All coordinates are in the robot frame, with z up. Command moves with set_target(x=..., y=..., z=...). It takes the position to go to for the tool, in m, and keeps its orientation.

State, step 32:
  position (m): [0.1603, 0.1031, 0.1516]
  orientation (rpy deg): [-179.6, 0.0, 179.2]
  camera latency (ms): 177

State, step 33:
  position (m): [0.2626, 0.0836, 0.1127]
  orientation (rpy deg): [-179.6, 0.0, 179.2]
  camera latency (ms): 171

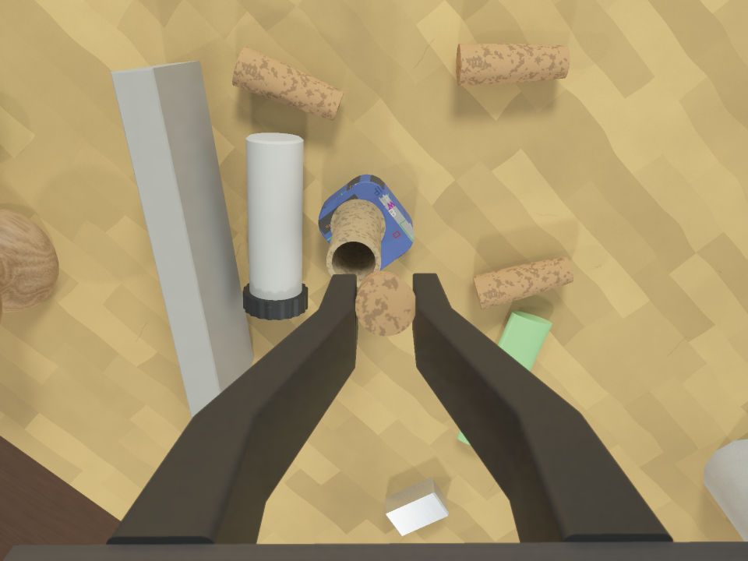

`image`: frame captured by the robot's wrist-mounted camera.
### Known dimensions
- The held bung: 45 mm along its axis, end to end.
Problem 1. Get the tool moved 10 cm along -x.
set_target(x=0.1626, y=0.0836, z=0.1127)

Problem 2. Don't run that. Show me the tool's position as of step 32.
[0.1603, 0.1031, 0.1516]
